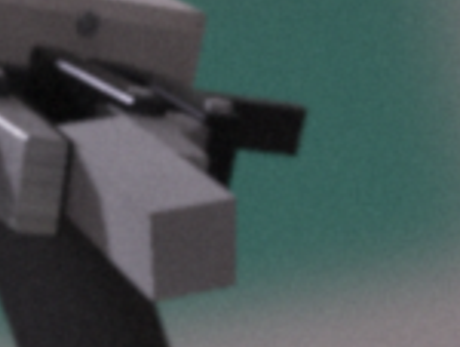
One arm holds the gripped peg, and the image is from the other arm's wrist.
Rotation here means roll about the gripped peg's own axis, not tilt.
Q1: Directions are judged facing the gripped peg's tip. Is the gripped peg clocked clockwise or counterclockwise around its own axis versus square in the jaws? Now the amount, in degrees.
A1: counterclockwise, 14.5°
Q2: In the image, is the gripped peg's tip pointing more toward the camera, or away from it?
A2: toward
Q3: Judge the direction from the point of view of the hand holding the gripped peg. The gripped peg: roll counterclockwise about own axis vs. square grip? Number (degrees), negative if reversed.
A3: -14.5
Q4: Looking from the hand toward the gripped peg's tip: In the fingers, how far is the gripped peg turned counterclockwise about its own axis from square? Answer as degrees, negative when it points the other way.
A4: -14.5
